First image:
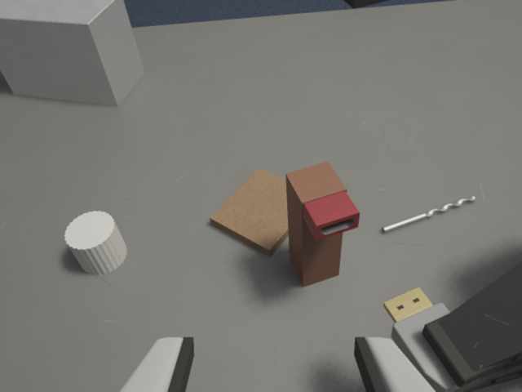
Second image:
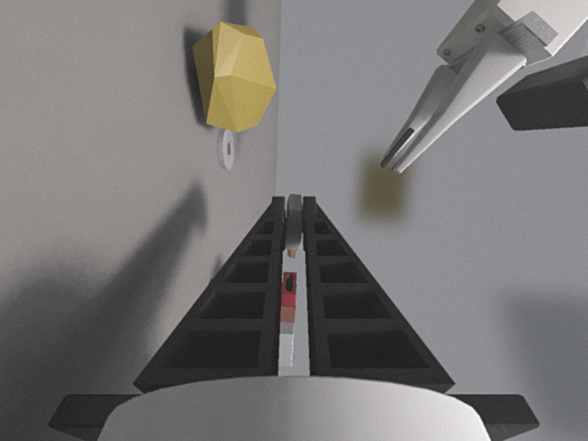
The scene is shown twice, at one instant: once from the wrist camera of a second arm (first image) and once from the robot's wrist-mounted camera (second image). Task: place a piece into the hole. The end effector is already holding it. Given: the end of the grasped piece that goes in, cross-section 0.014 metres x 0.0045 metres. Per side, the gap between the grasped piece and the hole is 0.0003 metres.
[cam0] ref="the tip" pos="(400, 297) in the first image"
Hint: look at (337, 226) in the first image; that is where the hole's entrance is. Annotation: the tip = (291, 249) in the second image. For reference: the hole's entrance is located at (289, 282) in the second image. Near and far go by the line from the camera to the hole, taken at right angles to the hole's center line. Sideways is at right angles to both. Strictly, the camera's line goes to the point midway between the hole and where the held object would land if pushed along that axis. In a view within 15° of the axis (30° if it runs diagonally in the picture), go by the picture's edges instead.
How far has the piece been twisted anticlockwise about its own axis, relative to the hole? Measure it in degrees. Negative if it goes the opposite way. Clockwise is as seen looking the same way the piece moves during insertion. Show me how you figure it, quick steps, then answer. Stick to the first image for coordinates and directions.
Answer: Across its tip, its midline runs from (382, 305) to (417, 289)
Matched to the hole, that would run from (383, 304) to (417, 290)
So it's rolled about 2° anticlockwise
=> 2
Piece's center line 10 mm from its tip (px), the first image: (417, 321)
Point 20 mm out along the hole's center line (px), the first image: (360, 265)
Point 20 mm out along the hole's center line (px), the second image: (290, 261)
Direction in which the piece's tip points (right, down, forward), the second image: [-0.07, 0.77, 0.63]
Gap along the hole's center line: 37.1 mm
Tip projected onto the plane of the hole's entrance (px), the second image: (289, 290)
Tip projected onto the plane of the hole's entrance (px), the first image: (352, 221)
